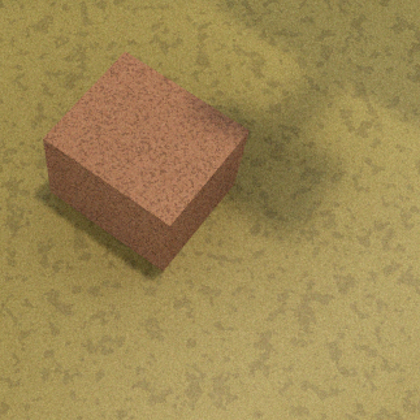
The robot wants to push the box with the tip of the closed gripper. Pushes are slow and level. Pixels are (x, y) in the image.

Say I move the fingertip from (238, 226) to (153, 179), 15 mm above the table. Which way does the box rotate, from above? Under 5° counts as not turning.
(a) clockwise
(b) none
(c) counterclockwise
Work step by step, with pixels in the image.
In the image, it goes mostly left.
The center of mass is at (144, 162). Projected to the push's height, it's at (143, 172).
The push's line passes through the center of mass.
Pushing left, through the center of mass, slides it with almost no turn.
Answer: b
